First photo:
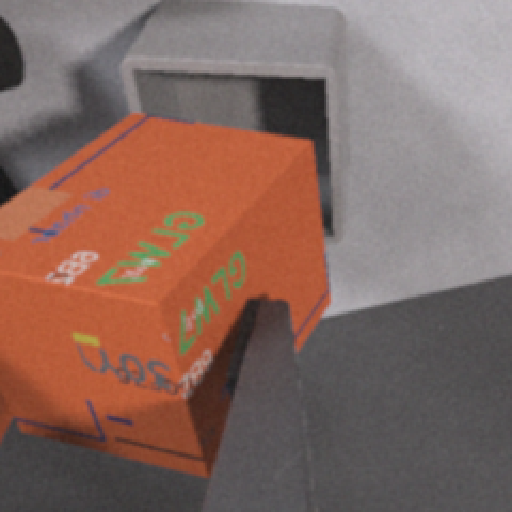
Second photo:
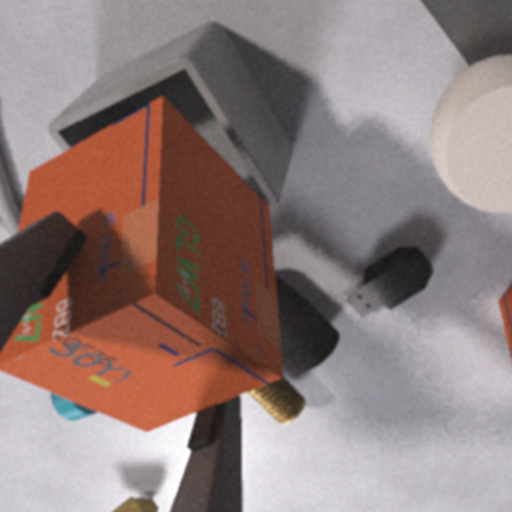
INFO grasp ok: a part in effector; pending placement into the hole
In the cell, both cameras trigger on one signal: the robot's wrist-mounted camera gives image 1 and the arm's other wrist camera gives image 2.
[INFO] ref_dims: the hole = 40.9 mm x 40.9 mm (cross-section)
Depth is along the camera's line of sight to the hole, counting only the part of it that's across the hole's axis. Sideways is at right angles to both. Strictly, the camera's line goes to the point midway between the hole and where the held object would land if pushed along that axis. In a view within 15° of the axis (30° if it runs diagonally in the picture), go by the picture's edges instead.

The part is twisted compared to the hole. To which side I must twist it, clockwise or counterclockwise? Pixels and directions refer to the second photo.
Clockwise
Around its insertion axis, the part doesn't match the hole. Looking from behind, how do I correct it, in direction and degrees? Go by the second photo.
Clockwise by 3°
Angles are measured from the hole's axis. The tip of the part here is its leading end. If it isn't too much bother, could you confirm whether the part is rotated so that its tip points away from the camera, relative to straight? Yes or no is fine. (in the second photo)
No
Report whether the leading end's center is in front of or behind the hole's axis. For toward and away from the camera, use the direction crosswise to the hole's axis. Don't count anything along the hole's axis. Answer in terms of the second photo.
In front
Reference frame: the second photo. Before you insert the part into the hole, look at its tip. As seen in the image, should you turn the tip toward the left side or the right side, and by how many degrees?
The right side, 18 degrees
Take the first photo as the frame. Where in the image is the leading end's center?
[238, 211]
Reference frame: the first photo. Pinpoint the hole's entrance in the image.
[241, 160]
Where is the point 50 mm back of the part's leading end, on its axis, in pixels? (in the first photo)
[102, 353]
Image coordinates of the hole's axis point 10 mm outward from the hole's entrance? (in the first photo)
[235, 181]
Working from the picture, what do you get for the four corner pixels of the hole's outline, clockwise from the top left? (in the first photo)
[132, 69], [326, 78], [333, 236], [166, 232]
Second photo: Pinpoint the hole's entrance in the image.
[168, 169]
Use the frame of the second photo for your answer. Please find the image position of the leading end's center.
[157, 188]
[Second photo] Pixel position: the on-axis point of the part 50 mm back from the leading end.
[151, 349]
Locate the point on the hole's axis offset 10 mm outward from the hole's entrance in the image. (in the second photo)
[159, 185]
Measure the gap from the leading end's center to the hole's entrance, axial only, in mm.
17.6 mm
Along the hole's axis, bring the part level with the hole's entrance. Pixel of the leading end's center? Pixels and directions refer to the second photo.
[175, 160]
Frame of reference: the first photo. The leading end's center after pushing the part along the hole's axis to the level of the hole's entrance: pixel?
[249, 172]
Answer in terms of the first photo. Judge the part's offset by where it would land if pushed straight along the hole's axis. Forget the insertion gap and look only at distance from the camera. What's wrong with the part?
Too far from the camera.
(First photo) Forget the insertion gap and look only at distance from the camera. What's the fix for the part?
Move it toward the camera.
